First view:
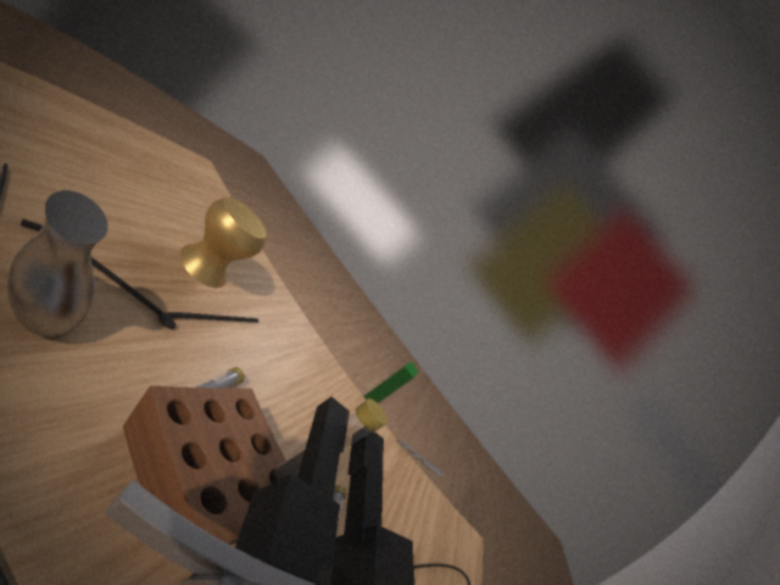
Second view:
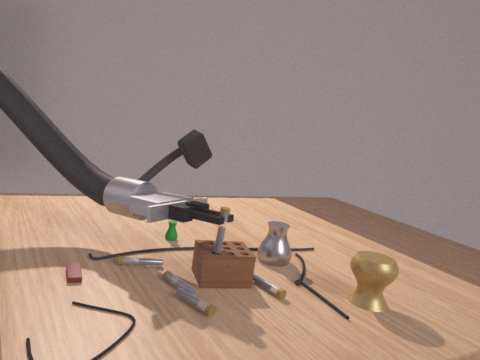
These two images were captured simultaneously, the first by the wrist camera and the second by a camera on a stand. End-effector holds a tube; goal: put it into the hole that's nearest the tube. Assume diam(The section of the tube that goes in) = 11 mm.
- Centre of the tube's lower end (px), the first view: (282, 475)
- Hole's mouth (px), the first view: (279, 480)
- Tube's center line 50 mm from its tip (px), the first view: (354, 427)
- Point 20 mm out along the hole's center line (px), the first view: (304, 466)
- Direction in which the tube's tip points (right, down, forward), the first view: [-0.76, 0.65, 0.10]
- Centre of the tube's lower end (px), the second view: (217, 251)
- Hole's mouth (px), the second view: (215, 252)
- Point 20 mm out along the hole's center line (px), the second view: (217, 239)
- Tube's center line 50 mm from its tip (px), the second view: (223, 217)
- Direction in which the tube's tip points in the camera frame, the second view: [-0.19, 0.96, 0.20]
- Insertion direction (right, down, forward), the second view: [-0.13, 0.98, 0.16]
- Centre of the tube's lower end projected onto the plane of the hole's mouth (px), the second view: (217, 253)
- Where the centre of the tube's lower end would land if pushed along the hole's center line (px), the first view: (280, 477)

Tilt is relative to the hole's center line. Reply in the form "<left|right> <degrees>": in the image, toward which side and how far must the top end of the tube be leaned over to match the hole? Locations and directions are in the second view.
left 3

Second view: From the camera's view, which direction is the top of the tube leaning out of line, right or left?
Right

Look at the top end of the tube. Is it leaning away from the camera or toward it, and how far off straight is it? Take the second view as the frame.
Toward the camera, 2 degrees

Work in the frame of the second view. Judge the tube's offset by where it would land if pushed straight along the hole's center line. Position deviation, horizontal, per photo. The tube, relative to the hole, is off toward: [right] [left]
Right

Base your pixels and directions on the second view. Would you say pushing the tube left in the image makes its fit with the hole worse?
No
